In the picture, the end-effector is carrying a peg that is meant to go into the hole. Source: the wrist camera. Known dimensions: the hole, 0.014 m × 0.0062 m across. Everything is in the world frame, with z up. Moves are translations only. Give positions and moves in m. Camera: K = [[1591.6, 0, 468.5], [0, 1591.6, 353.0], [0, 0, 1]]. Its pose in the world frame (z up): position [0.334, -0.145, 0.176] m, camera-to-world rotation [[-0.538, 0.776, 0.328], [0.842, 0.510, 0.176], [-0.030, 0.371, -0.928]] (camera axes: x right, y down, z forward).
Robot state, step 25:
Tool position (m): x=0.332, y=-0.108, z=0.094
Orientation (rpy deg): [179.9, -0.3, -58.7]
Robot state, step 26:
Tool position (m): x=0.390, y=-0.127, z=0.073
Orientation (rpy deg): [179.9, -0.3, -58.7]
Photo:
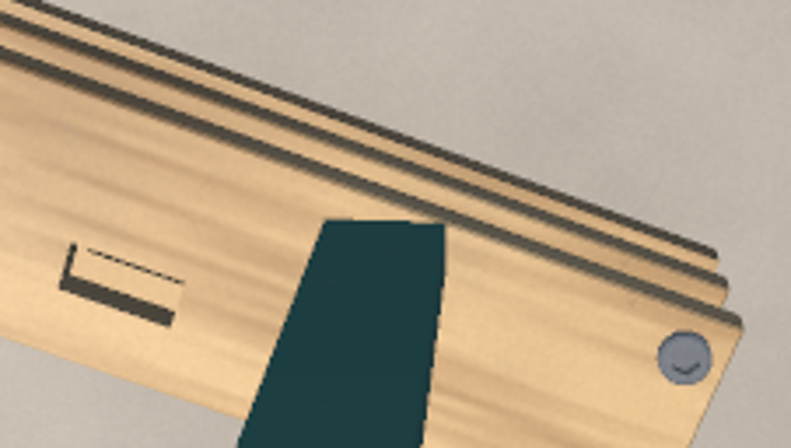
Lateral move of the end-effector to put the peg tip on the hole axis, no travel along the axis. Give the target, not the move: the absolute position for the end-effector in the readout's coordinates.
x=0.414, y=-0.150, z=0.073
